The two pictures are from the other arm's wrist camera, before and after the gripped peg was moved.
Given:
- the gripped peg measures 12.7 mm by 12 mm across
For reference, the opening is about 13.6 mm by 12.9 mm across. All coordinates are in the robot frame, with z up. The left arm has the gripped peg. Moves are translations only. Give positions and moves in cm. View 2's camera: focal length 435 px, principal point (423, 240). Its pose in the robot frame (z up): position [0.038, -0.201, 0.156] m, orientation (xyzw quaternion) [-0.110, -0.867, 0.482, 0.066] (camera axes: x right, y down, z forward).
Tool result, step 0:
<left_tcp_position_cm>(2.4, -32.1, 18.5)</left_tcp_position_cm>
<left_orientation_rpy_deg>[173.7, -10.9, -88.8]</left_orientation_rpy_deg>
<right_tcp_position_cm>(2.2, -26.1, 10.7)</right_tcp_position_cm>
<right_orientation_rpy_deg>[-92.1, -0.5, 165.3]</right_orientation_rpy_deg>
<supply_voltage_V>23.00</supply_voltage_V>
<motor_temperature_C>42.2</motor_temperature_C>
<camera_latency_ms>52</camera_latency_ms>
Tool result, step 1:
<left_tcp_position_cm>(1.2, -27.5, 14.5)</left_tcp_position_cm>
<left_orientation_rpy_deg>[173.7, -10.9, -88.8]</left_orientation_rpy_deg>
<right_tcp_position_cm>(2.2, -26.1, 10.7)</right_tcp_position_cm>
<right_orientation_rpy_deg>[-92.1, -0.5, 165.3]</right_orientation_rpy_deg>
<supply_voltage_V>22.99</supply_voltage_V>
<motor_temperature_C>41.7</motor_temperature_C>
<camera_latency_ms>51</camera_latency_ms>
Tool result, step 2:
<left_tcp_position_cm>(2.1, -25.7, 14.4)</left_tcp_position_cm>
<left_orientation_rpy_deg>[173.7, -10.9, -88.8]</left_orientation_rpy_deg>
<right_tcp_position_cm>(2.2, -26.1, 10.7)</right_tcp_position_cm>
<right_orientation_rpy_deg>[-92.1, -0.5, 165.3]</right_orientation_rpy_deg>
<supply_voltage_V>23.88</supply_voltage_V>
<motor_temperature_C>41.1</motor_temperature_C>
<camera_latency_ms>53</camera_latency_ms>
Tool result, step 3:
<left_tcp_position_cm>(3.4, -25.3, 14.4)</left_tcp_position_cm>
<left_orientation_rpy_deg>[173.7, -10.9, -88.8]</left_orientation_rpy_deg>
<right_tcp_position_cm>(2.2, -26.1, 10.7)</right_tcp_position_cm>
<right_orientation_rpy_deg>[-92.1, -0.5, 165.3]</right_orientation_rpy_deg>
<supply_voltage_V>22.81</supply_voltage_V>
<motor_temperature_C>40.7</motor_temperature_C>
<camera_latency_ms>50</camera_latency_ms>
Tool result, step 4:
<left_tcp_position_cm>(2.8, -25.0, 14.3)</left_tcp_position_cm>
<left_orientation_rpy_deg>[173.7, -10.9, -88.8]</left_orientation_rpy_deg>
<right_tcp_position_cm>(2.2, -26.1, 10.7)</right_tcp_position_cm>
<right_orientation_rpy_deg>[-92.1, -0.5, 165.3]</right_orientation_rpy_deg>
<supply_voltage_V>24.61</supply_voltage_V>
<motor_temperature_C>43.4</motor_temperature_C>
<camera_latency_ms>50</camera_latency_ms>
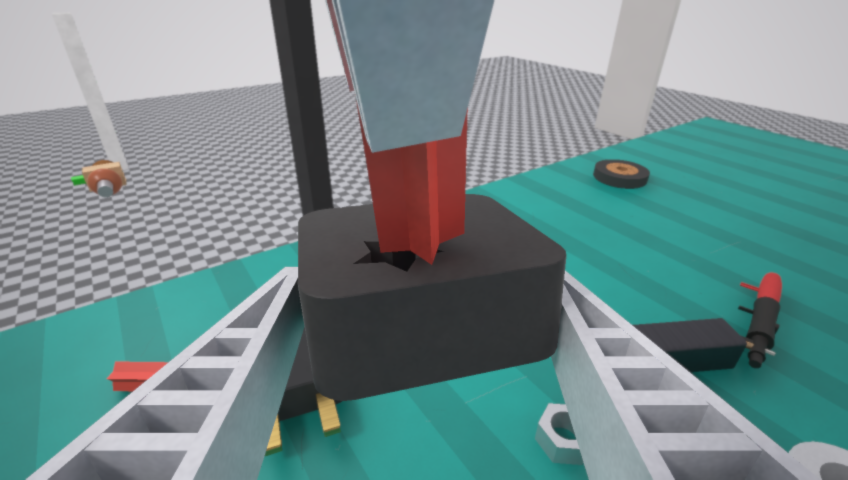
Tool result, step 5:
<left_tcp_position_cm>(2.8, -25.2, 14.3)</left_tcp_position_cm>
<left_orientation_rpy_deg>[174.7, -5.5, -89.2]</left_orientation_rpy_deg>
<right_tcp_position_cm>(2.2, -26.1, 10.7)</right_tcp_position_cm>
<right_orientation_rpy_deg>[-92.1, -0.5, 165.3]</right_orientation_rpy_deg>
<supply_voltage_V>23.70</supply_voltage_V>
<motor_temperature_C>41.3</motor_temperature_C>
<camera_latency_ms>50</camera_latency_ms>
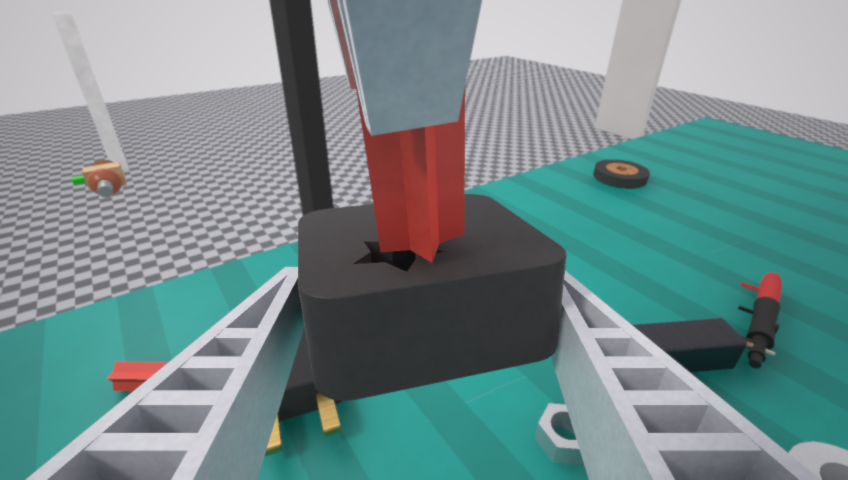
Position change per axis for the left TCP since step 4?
(0.0, -0.2, 0.0)

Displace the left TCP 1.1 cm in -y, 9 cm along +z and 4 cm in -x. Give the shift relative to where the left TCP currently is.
(-4.0, -1.1, 9.0)
